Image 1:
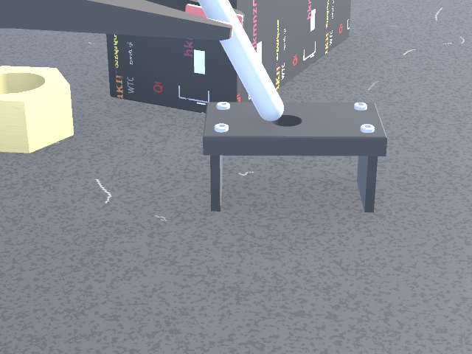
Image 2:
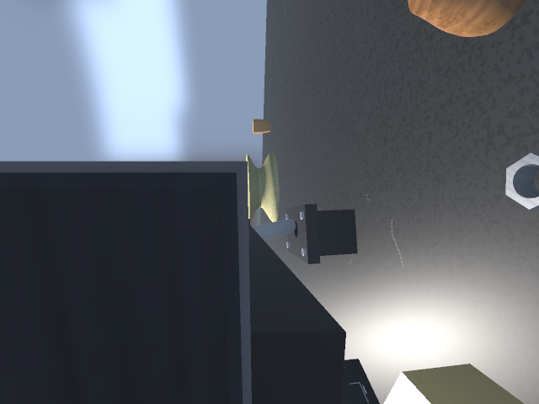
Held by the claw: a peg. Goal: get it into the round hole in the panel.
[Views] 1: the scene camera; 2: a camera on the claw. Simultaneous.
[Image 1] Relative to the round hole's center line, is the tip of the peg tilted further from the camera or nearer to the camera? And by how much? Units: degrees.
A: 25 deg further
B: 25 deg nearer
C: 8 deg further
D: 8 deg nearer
D

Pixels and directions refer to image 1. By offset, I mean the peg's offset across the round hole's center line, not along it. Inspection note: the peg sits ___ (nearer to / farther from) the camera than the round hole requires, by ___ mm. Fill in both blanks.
Nearer to, 3 mm

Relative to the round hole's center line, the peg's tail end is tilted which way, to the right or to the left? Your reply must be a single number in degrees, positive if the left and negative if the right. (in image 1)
+29

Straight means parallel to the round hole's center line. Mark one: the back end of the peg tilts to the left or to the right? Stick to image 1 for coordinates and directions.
left

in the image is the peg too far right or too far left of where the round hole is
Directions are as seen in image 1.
too far left
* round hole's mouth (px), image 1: (286,120)
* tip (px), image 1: (276,119)
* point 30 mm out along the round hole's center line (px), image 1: (288,28)
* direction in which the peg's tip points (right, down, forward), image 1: [0.47, 0.85, 0.24]
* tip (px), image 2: (293,224)
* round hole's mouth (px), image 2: (295,229)
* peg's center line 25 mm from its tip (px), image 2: (259,232)
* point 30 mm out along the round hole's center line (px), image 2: (246,231)
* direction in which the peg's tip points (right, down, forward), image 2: [0.80, -0.13, 0.58]
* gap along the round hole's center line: 2 mm
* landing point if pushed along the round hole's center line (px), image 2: (296,224)
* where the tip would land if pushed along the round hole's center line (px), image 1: (276,123)

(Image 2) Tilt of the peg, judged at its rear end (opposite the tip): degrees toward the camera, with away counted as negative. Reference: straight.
28°
